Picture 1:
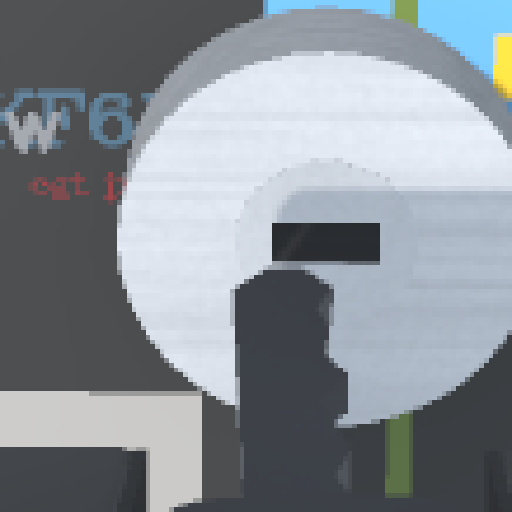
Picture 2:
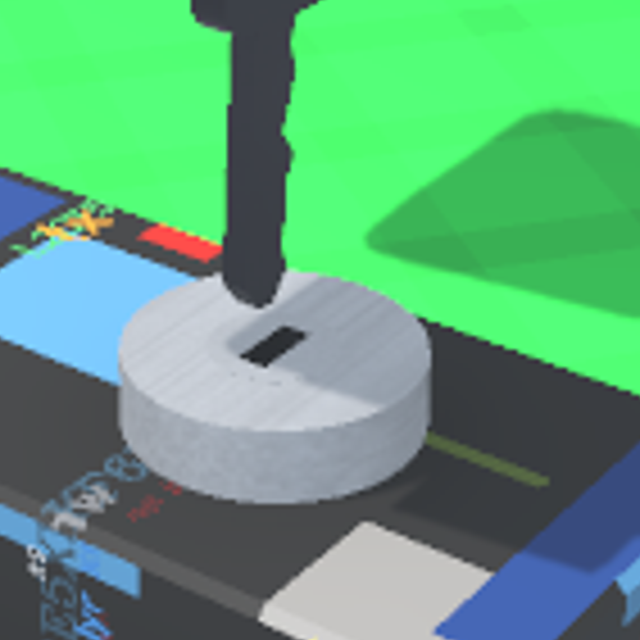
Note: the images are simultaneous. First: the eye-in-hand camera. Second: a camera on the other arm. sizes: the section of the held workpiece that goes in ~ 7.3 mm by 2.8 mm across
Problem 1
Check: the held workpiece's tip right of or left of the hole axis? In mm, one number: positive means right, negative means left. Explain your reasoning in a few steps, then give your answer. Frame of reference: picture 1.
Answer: Leading end at (284, 284), hole at (327, 243)
Gap along the axis ≈ 6.4 mm
Pushed straight in, it lands at (285, 240)
Its miss has a component of 41.3 px left
Scale that way ≈ 13.88 px/mm
Offset = 41.3 / 13.88 = 3.0 mm
Answer: -3.0
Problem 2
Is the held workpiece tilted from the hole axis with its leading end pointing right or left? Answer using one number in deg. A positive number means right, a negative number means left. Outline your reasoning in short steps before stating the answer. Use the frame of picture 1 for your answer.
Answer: Leading end at (284, 284)
20 mm back along its center line: (297, 439)
If it were straight, that would be at (280, 440)
The difference has a component of 17.6 px right
At about 15.97 px/mm, that's 17.6 / 15.97 = 1.1 mm
Its back end leans asin(1.1 / 20) = 3° that way, so its leading end points left
Answer: -3
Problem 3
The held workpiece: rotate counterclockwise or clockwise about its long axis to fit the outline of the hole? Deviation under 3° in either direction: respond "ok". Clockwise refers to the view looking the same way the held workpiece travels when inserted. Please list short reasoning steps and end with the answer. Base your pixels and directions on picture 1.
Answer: Across its leading end, its midline runs from (269, 284) to (300, 284)
Matched to the hole, that would run from (269, 284) to (300, 284)
So it's rolled about 0°
Answer: ok
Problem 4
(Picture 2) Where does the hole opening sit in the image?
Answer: (274, 346)
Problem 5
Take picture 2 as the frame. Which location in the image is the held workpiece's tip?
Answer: (255, 301)
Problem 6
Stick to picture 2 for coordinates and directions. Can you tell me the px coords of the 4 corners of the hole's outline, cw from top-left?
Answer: (237, 357), (283, 324), (310, 335), (264, 368)
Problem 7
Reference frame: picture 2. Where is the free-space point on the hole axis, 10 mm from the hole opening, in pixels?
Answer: (275, 256)
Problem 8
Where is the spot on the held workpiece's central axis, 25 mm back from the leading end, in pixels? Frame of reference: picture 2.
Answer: (265, 58)
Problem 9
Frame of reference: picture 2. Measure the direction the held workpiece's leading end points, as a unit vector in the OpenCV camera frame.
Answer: [-0.02, 0.90, 0.42]
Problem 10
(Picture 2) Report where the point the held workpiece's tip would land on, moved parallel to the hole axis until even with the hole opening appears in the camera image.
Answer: (254, 358)
